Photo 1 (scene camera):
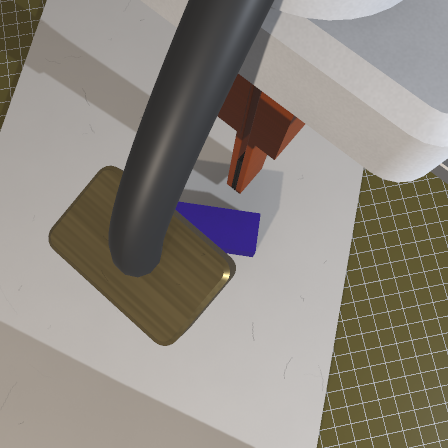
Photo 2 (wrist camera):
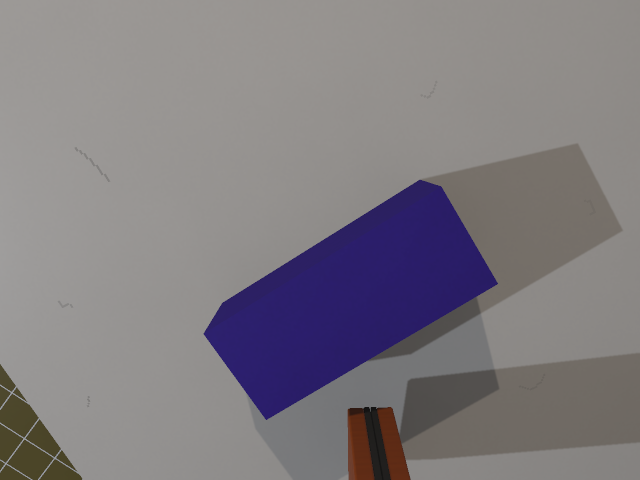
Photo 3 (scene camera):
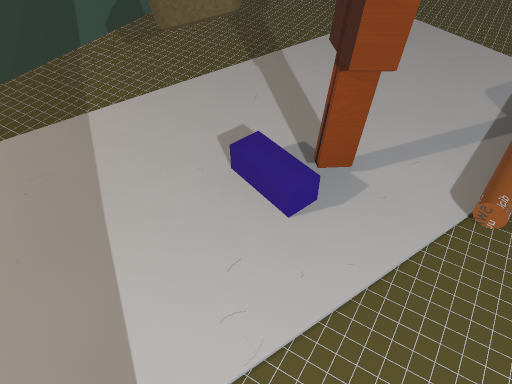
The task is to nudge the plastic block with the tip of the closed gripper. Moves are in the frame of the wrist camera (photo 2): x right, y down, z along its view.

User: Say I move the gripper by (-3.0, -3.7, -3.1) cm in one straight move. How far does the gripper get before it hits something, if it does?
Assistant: About 1.3 cm
